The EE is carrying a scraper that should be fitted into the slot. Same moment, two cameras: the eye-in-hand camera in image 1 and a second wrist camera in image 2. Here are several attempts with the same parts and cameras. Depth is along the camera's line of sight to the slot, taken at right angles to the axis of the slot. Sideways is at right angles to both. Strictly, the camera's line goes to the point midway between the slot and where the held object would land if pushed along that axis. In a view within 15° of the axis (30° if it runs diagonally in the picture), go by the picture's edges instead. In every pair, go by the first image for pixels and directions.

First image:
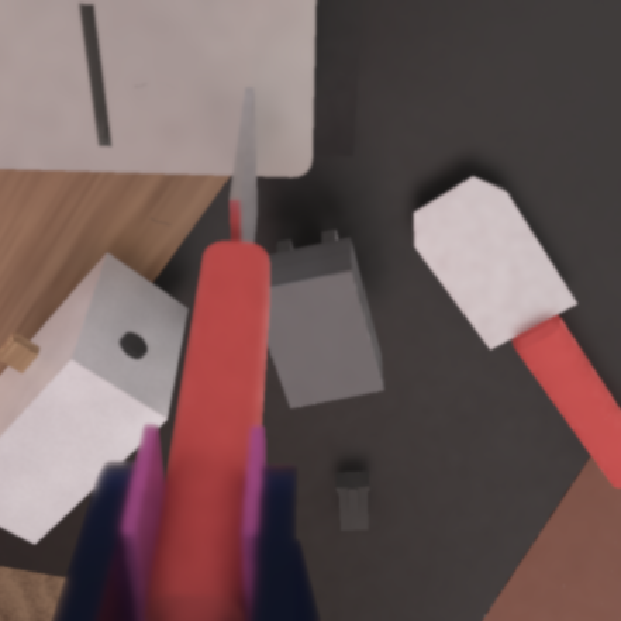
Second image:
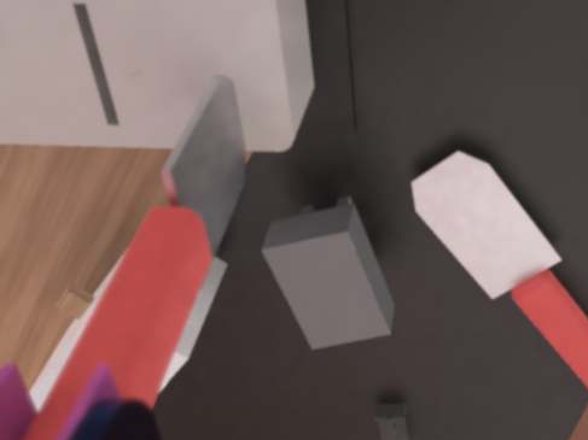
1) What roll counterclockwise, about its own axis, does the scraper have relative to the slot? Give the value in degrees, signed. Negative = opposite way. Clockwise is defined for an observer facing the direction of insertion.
0.0

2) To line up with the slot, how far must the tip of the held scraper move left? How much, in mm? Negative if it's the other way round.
+31.5

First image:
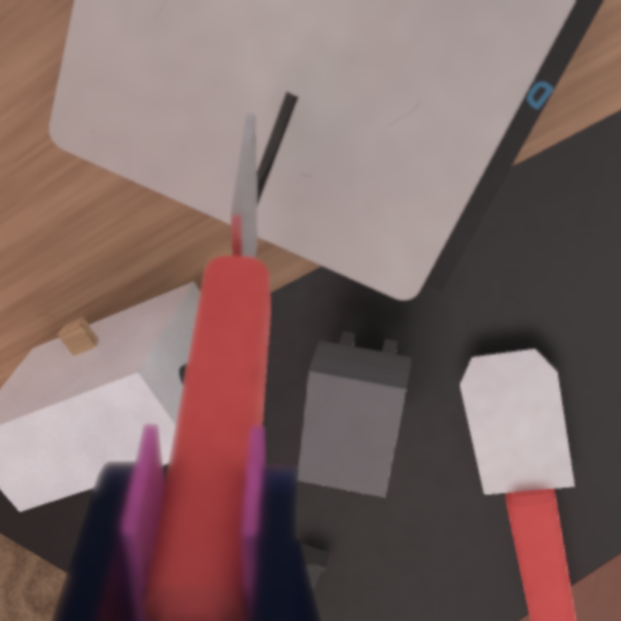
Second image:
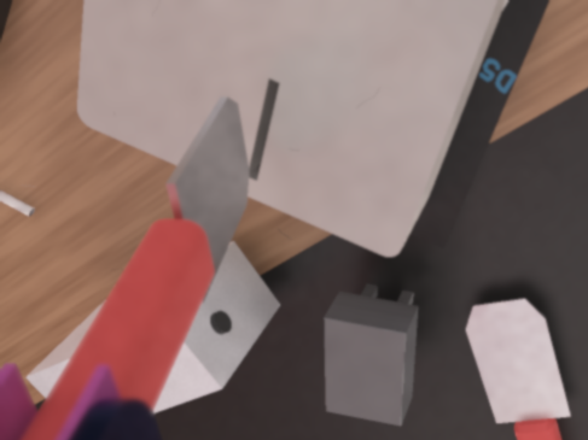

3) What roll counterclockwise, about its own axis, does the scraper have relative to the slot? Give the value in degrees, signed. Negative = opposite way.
+19.6

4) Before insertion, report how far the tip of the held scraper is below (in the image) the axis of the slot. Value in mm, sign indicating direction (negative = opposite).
-1.6

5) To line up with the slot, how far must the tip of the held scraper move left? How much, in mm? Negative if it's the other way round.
-1.2

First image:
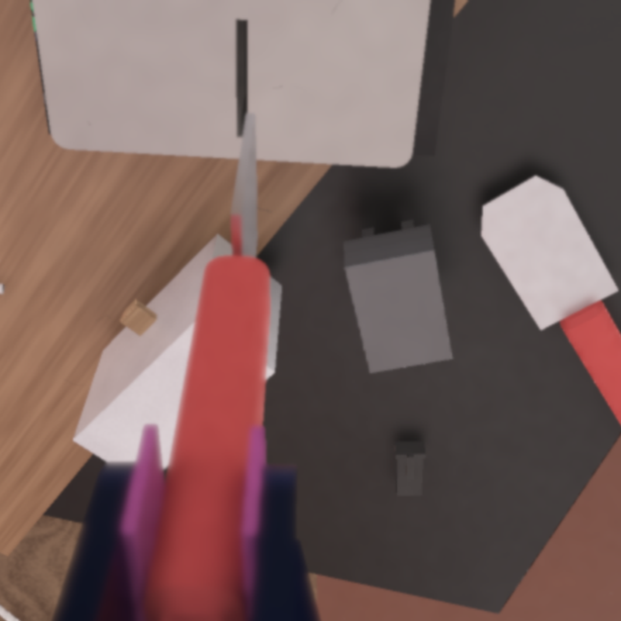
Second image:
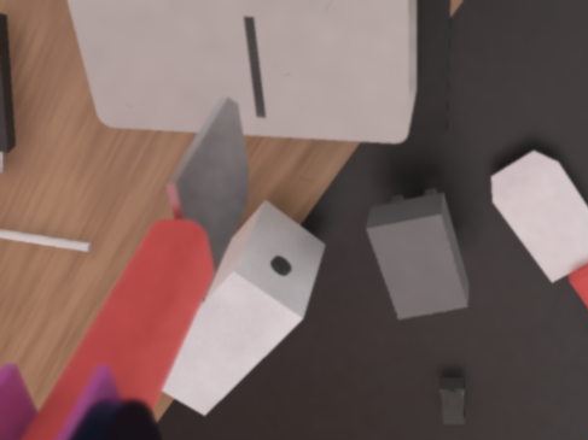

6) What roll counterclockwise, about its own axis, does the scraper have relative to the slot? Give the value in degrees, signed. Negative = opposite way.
+1.3

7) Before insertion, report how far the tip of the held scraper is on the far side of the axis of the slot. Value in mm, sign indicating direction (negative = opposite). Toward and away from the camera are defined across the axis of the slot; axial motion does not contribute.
+1.0

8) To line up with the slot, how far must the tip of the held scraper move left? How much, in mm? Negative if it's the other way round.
+5.9

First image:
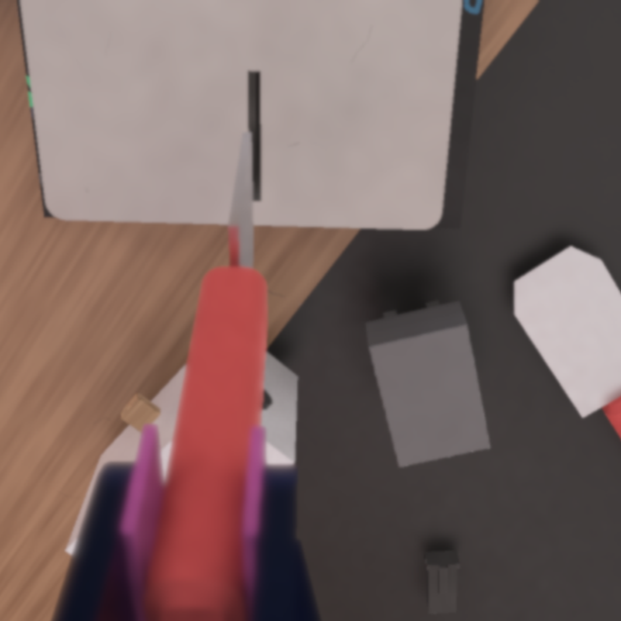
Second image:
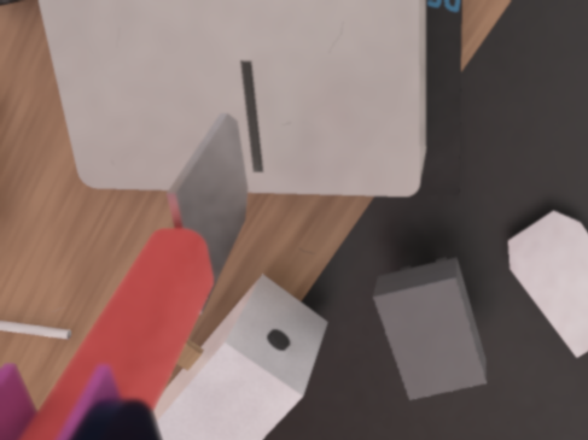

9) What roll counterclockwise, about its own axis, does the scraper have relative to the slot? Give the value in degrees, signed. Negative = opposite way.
0.0

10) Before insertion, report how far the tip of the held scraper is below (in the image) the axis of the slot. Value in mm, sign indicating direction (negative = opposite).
+5.5

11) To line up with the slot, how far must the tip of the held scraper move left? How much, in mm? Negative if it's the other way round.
-0.3
